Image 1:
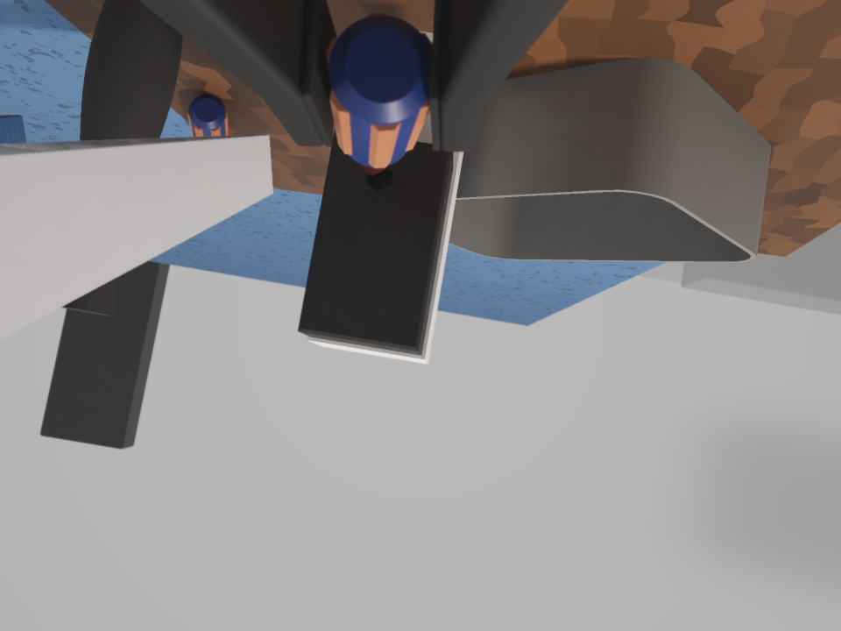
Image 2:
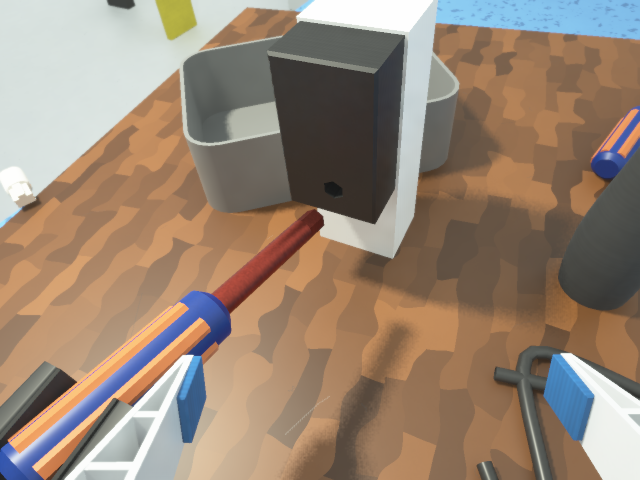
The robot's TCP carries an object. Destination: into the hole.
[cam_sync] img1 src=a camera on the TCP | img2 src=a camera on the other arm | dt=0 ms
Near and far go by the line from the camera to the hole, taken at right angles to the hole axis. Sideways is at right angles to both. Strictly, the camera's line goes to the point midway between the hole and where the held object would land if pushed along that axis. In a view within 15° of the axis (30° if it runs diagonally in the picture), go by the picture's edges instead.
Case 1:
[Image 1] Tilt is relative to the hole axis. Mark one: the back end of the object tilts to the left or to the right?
right
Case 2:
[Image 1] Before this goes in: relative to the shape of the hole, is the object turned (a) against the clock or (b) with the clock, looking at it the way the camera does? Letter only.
a
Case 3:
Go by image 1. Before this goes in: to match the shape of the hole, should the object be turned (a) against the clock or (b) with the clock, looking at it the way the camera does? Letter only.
b
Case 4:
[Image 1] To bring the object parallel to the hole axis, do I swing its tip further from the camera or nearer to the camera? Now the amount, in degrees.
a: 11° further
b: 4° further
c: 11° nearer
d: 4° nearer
c
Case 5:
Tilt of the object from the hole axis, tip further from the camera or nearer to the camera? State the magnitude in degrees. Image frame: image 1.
11° further
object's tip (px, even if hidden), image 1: [372, 162]
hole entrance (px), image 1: [379, 177]
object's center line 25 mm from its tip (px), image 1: [373, 151]
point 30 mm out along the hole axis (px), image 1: [370, 151]
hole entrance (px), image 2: [333, 190]
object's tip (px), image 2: [316, 217]
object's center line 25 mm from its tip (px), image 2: [279, 251]
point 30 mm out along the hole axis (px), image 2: [301, 236]
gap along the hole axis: 18.0 mm
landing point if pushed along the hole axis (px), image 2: [334, 190]
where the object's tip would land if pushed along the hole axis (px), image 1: [377, 176]
